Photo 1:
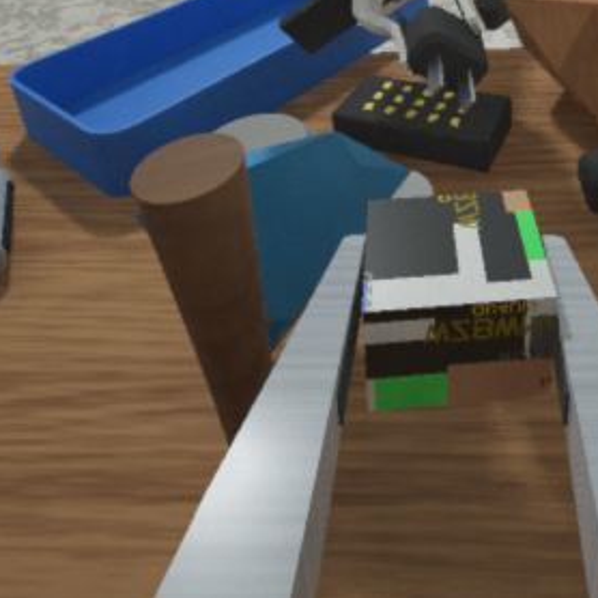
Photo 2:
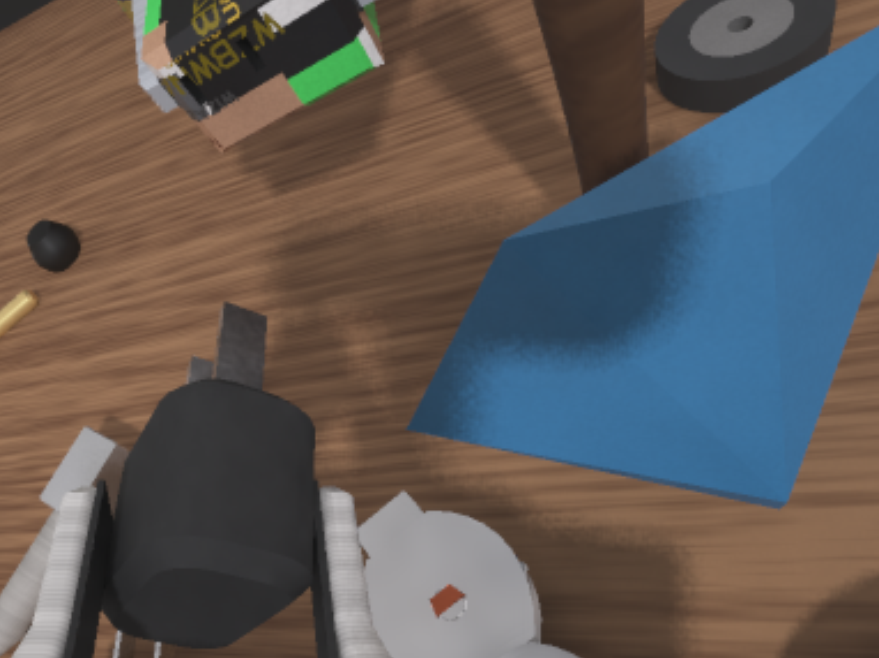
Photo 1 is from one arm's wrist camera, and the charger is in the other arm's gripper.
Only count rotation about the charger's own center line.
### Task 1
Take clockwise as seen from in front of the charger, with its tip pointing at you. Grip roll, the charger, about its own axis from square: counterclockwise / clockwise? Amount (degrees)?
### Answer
counterclockwise, 23°
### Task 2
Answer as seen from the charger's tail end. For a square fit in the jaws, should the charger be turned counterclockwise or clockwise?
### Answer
counterclockwise
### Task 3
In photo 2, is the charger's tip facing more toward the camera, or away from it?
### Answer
away
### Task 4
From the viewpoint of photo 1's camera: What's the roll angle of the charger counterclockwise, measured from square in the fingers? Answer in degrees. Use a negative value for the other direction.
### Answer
23
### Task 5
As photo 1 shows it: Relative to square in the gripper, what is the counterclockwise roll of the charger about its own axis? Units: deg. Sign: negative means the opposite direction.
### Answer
23
